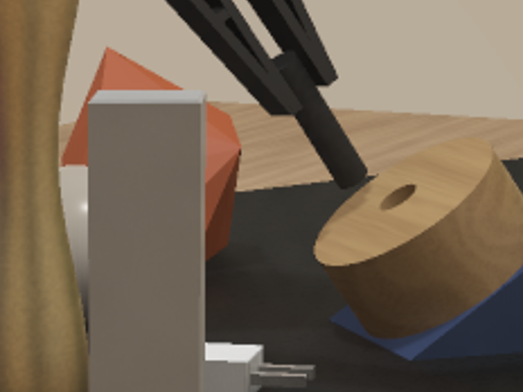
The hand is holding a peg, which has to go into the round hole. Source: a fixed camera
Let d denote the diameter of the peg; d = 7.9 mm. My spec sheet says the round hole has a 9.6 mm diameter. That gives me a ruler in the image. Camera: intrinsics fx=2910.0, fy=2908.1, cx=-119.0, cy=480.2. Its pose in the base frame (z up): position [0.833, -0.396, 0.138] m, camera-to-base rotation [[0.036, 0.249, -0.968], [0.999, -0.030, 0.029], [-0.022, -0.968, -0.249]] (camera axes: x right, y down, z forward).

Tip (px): (352, 177)
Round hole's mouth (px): (397, 197)
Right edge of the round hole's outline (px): (415, 185)
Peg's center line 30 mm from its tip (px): (291, 79)
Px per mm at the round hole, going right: 4.4
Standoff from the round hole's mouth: 4.1 mm
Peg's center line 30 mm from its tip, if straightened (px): (285, 75)
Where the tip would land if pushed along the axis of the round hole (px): (362, 191)
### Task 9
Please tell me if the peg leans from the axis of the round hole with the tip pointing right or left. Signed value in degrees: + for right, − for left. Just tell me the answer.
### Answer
-1
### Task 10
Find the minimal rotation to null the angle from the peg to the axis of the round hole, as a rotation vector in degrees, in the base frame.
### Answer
[1, -6, -4]
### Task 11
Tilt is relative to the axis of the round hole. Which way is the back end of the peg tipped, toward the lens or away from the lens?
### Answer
Toward the lens
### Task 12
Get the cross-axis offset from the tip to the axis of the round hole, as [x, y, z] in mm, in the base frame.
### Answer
[16.6, 5.0, 1.1]
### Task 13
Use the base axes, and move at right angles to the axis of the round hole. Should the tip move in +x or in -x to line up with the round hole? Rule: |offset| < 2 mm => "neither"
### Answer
+x
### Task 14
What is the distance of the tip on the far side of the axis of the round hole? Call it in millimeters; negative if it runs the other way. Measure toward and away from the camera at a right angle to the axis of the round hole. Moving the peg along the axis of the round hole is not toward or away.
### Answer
16.3
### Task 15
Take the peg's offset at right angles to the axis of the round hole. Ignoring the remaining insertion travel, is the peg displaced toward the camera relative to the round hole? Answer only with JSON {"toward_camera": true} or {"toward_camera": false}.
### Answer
{"toward_camera": false}
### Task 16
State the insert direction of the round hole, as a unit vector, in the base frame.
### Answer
[-0.11, 0.56, -0.82]
